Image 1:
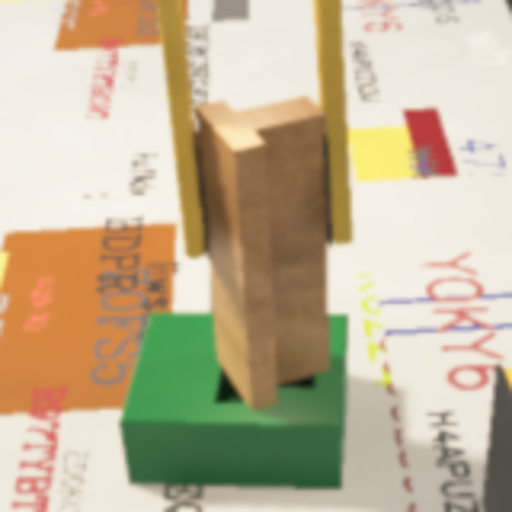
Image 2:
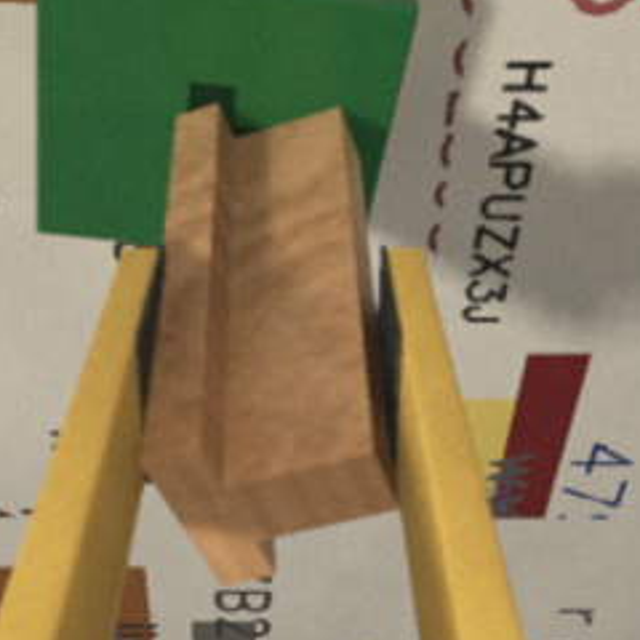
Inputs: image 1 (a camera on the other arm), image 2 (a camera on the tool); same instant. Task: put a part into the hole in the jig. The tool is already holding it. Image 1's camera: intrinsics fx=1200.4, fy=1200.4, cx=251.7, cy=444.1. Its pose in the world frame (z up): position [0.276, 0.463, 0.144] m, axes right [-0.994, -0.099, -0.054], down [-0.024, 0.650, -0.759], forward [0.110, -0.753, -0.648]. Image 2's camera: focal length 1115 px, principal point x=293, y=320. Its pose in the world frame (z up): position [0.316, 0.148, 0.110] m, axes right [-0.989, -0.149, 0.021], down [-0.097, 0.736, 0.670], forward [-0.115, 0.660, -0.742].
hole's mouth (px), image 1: x=267, y=374
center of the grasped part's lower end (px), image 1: x=278, y=371
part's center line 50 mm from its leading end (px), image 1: x=268, y=180
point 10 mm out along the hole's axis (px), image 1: x=265, y=339
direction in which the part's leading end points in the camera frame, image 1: [0.05, 0.76, 0.65]
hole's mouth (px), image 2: x=260, y=158
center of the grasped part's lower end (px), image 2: x=277, y=156
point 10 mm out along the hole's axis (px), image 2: x=260, y=199
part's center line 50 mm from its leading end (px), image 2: x=281, y=404
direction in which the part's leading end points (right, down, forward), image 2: [-0.02, -0.67, 0.74]
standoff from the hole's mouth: 0 mm
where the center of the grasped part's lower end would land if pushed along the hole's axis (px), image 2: x=277, y=155
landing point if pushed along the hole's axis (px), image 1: x=278, y=372

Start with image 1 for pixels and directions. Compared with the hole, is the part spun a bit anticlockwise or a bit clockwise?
anticlockwise

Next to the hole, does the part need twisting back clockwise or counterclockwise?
clockwise

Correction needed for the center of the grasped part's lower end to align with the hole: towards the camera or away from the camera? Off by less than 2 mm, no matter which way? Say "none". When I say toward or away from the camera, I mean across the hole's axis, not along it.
none

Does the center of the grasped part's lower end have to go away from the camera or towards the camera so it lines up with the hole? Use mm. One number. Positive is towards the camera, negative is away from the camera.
+1
